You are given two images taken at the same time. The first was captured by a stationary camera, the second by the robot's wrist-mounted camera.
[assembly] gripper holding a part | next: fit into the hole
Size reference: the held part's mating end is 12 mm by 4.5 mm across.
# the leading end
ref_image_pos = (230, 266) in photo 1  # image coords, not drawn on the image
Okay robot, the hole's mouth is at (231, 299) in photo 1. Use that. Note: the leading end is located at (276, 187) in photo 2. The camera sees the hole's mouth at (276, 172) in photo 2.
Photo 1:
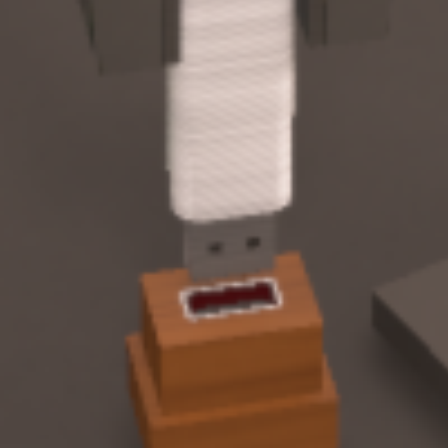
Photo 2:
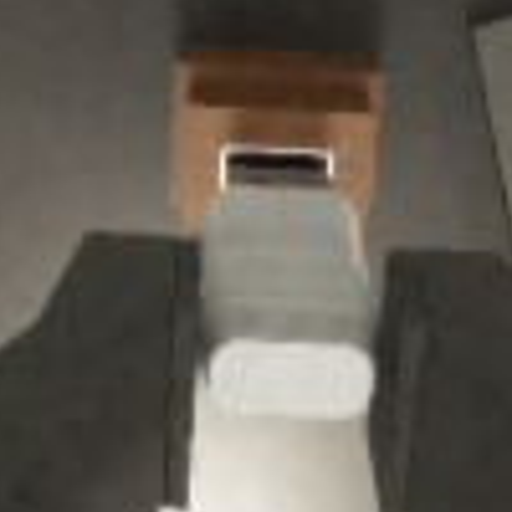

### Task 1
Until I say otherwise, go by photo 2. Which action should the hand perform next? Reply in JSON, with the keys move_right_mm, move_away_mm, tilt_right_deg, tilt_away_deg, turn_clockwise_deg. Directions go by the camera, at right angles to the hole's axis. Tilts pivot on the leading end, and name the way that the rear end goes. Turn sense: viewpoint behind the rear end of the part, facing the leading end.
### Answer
{"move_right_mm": 0.0, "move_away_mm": 0.0, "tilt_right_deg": 0, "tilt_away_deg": 0, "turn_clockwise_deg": 0}

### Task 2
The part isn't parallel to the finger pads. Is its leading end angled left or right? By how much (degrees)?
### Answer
Left, 0.1°

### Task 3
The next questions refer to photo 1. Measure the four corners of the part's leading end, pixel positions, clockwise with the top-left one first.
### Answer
(184, 262), (269, 249), (276, 270), (191, 283)

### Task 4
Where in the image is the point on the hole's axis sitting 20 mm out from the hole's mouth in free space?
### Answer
(230, 188)

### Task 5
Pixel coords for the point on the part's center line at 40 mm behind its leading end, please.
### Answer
(229, 34)

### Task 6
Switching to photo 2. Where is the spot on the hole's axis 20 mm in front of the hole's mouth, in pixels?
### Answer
(279, 226)

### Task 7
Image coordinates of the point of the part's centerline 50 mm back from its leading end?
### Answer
(289, 361)

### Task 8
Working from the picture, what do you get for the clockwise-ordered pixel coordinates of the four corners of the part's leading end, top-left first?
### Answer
(227, 166), (328, 171), (325, 207), (225, 202)

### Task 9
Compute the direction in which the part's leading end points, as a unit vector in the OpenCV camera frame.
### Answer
[0.02, -0.48, 0.88]

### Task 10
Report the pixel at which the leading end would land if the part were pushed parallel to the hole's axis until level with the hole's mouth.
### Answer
(275, 172)

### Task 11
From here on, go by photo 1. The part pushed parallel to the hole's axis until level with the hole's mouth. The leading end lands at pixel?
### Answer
(230, 298)

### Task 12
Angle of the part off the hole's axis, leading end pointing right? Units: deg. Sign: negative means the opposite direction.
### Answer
-0.1
